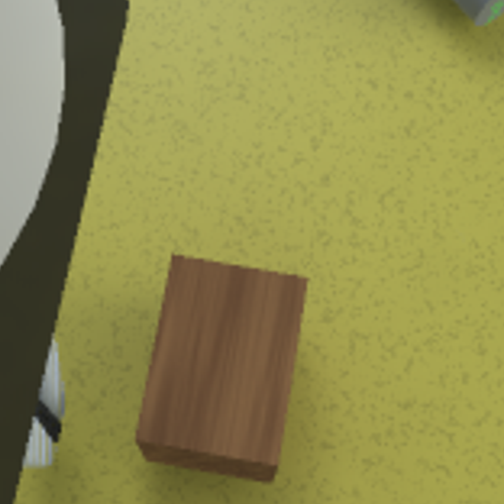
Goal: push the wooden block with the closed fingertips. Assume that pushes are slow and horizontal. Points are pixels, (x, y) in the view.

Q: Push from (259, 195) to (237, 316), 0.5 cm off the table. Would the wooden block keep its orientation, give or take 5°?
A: Yes.
